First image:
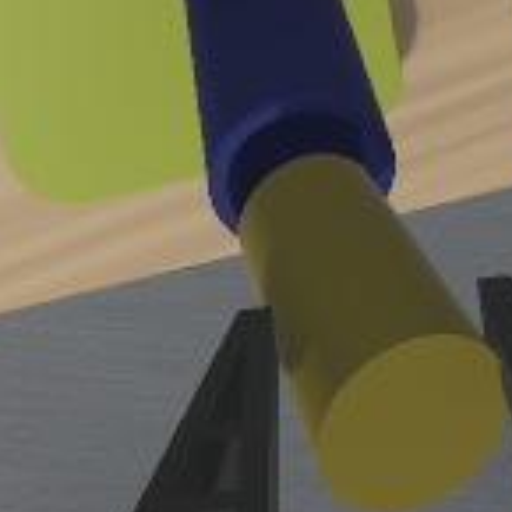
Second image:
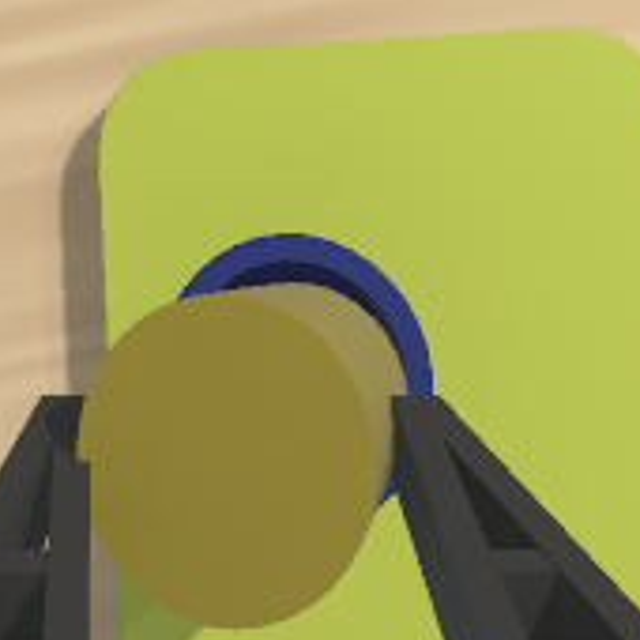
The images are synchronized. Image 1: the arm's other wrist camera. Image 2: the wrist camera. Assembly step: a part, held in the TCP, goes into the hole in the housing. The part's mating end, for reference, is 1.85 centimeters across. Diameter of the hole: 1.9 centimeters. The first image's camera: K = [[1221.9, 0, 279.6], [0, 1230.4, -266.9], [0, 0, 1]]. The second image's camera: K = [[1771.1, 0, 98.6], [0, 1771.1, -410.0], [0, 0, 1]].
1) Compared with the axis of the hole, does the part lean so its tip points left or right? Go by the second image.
Right
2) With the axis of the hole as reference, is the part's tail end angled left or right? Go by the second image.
Left
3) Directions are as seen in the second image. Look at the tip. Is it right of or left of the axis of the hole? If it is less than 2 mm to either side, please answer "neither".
neither
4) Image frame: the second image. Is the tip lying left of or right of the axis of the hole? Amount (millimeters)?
0.5 mm right
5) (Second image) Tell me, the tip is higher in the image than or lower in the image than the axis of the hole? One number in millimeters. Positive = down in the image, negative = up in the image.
+0.7
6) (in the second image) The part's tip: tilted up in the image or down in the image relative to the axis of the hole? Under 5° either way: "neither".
neither
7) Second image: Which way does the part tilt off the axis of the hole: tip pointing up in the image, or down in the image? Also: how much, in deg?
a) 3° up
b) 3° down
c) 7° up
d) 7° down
a
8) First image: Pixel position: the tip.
(309, 219)
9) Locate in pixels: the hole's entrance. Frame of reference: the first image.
(303, 177)
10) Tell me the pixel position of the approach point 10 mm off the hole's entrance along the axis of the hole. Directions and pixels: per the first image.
(317, 235)
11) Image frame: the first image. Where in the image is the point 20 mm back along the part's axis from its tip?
(373, 342)
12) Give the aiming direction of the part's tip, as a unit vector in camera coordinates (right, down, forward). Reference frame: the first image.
[-0.30, -0.26, 0.92]
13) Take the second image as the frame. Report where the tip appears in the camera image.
(300, 397)
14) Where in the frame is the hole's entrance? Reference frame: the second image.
(293, 380)
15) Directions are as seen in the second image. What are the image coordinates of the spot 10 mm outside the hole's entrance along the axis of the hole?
(294, 389)
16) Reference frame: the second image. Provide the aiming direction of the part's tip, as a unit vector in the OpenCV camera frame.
[0.26, 0.29, 0.92]
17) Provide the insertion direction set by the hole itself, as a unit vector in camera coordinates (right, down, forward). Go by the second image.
[0.10, 0.35, 0.93]
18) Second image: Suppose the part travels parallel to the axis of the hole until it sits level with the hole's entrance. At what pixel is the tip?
(299, 389)
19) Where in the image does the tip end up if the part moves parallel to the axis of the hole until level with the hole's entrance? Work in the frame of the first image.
(298, 173)
